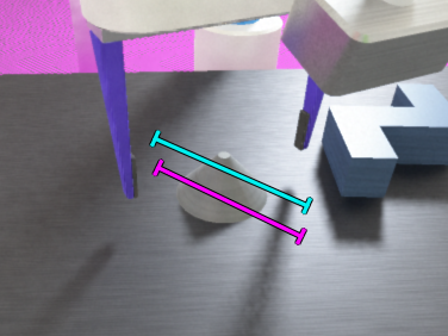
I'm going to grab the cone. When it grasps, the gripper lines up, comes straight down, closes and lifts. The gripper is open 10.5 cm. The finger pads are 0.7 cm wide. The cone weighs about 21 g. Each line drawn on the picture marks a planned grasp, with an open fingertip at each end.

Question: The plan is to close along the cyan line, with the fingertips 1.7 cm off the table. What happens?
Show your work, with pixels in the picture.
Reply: Open fingertips: (155, 138) and (307, 205)
Way in: clear.
The fingers overlap it by 1.0 cm from their tips.
They meet a corner or a slope.
That's too steep for friction to hold.
Answer: It slips out of the fingers as they lift.
